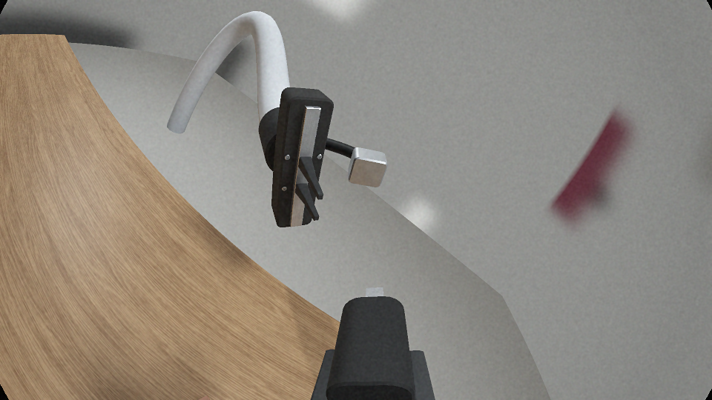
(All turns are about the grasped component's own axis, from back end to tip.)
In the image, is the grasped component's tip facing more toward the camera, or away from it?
away

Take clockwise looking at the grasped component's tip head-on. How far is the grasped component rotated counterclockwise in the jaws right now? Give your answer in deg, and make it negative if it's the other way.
-3
